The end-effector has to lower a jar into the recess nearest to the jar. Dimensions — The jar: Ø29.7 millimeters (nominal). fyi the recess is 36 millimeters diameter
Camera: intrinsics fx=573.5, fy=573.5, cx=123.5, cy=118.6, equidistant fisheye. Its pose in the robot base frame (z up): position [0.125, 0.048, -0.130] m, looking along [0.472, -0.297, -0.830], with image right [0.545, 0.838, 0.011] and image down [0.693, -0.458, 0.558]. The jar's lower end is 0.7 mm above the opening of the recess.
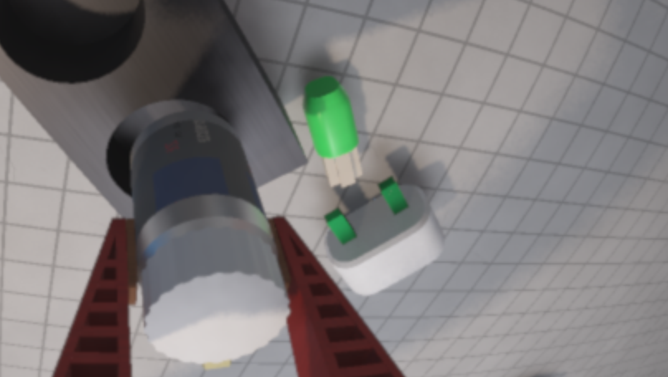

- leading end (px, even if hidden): [186, 154]
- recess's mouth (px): [172, 157]
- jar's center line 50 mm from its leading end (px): [213, 299]
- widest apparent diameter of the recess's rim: 134 px
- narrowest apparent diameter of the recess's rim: 106 px
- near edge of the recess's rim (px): [164, 101]
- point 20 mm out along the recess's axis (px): [179, 208]
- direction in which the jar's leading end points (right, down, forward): [-0.02, -0.52, 0.85]
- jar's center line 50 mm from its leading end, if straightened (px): [209, 306]
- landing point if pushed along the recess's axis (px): [186, 153]
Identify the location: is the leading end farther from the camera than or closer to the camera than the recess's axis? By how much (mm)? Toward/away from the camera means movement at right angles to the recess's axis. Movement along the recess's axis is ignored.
closer, 0.7 mm
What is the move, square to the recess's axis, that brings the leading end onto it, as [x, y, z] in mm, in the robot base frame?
[-0.8, -3.6, 0.0]
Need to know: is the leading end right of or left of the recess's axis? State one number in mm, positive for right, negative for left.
3.6
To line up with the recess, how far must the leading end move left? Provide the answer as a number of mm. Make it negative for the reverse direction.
3.6
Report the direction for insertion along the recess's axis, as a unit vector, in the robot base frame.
[0.00, 0.00, -1.00]
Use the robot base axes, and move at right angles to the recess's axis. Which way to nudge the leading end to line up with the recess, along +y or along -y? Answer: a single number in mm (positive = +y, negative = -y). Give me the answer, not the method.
-3.6
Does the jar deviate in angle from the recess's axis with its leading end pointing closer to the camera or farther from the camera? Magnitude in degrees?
farther, 2°
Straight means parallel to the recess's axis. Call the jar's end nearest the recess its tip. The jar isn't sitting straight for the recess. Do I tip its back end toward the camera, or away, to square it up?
Away
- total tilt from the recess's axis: 3°
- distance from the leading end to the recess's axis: 3.7 mm
